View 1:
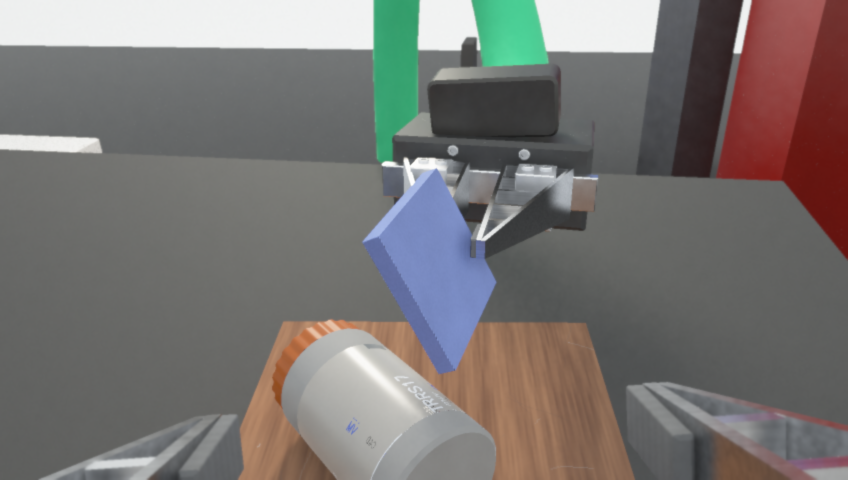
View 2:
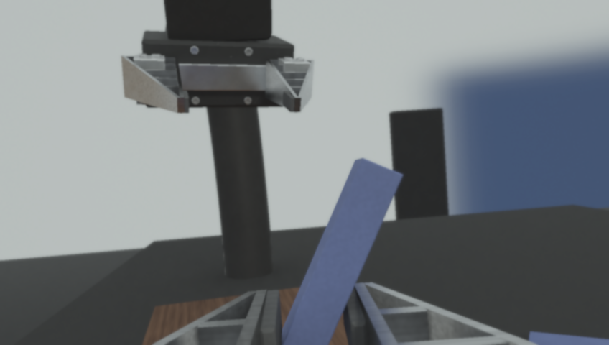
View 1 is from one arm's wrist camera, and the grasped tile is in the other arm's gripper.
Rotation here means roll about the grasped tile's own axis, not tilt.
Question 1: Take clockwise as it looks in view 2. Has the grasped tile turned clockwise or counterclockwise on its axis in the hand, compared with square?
clockwise
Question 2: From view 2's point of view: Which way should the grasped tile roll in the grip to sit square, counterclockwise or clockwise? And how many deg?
27 degrees counterclockwise
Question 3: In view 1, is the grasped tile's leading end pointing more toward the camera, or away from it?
toward
